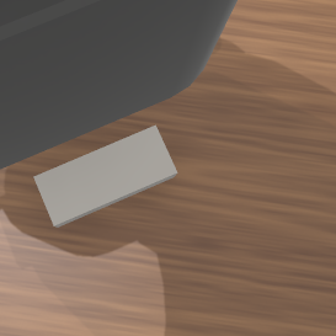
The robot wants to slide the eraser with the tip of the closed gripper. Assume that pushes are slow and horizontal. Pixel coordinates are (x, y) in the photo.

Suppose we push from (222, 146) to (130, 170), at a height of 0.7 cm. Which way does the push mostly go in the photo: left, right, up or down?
left

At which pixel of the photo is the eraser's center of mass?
(105, 177)

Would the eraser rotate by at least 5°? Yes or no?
No
